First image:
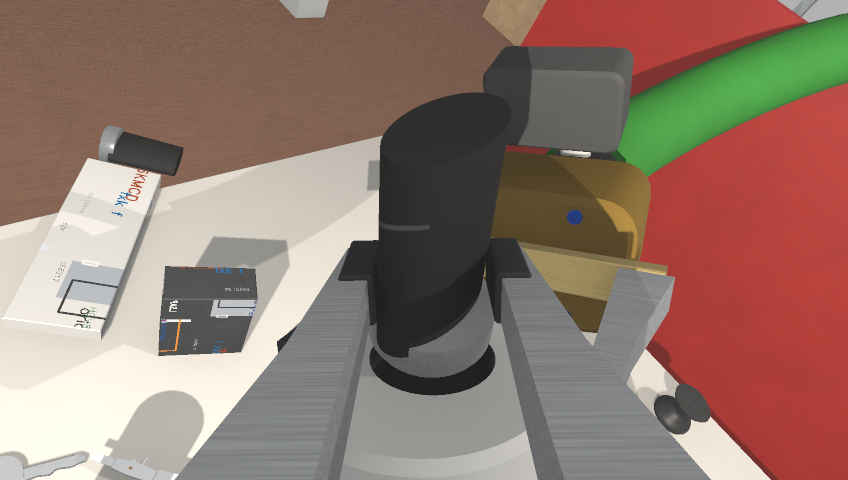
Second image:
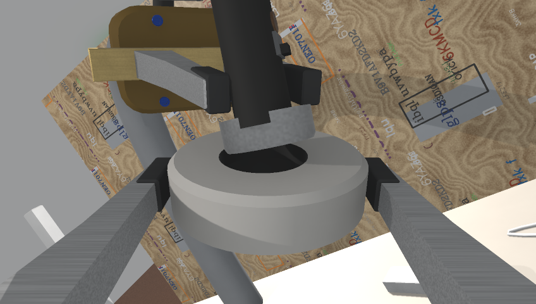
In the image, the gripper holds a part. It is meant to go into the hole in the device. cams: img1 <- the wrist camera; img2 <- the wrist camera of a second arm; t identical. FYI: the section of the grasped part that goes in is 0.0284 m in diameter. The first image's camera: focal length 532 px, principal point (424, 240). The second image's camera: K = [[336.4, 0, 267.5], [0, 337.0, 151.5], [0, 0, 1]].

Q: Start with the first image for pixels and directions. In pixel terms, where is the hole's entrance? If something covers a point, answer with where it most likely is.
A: (432, 355)
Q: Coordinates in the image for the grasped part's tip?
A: (429, 328)
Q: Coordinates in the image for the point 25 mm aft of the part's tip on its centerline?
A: (437, 247)
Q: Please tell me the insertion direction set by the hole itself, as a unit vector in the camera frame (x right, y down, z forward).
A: [0.00, 0.93, 0.37]
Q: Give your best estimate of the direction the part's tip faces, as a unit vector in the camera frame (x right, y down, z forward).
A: [-0.06, 0.75, 0.65]
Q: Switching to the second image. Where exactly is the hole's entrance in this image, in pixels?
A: (263, 154)
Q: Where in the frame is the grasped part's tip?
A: (270, 144)
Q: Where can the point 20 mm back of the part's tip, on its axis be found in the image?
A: (257, 79)
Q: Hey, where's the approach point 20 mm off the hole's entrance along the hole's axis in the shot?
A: (262, 92)
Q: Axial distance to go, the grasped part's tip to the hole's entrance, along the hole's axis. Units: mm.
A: 4.7 mm
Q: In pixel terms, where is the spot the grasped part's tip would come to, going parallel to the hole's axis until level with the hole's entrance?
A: (270, 158)
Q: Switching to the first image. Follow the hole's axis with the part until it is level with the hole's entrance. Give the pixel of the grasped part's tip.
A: (429, 345)
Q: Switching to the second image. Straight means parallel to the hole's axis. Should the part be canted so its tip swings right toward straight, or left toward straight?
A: Left
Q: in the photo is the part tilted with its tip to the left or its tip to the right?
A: right
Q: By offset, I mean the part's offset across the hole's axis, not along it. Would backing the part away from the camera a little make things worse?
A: No
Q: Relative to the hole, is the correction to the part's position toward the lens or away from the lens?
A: Away from the lens
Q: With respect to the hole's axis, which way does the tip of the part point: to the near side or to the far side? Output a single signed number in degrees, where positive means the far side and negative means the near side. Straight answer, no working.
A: -16.2
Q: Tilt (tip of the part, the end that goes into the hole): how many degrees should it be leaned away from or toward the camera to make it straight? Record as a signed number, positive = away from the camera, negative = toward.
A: 16.2°
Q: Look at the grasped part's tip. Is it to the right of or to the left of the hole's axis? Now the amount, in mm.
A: 2.4 mm right
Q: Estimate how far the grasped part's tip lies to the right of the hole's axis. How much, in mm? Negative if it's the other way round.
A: 2.4
